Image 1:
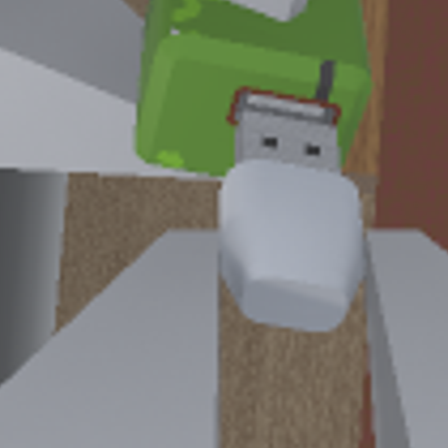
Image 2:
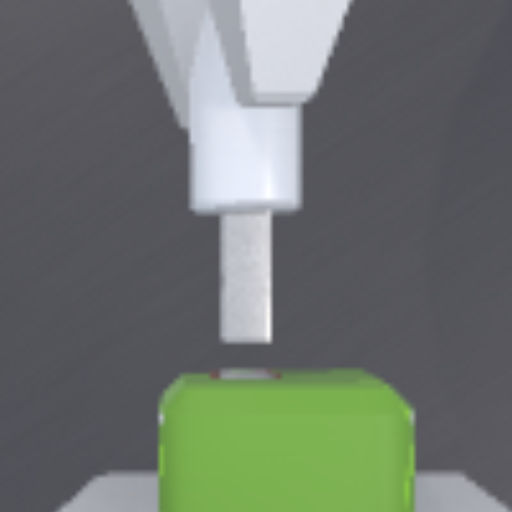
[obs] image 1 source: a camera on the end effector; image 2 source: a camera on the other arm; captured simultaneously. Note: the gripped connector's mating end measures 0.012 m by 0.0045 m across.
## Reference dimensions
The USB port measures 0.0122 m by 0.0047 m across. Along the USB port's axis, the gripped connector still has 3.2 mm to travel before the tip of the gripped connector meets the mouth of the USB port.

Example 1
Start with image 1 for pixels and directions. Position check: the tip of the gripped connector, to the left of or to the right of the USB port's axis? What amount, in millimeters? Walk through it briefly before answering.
Leading end at (285, 131), USB port at (284, 115)
Gap along the axis ≈ 3.2 mm
Pushed straight in, it lands at (284, 115)
Its miss has a component of 0.0 px to the right
Scale that way ≈ 7.95 px/mm
Offset = 0.0 / 7.95 = 0.0 mm
Answer: 0.0 mm
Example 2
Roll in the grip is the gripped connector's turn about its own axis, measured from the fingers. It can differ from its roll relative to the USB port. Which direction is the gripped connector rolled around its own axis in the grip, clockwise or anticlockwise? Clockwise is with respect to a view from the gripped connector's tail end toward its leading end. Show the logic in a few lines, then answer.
Across its leading end, its midline runs from (238, 122) to (331, 140)
Square in the fingers, that would run from (236, 131) to (333, 131)
So it's rolled about 14° clockwise
Answer: clockwise
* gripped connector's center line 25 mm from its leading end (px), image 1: (292, 273)
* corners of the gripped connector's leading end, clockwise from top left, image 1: (242, 108), (336, 126), (326, 153), (233, 136)
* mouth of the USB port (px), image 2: (245, 374)
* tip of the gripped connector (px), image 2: (245, 340)
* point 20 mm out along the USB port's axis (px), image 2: (243, 159)
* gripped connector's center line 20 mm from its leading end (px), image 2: (244, 124)
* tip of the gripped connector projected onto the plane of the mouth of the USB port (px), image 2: (246, 374)
